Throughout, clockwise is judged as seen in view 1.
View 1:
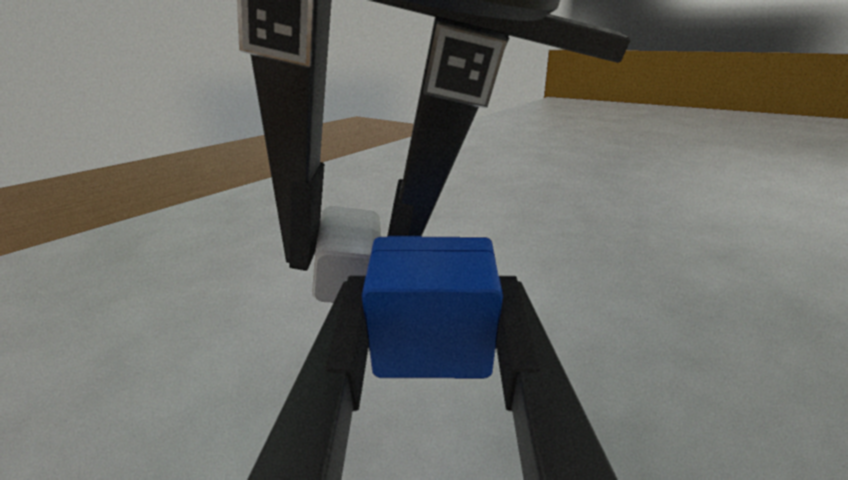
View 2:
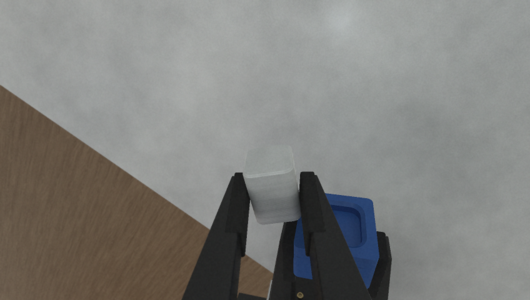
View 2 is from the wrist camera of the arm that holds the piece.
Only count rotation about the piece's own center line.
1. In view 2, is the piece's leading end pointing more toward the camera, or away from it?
Away

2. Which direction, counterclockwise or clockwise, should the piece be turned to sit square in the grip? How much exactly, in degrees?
0 degrees

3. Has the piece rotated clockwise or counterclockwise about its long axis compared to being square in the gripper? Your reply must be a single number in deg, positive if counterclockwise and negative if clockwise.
0
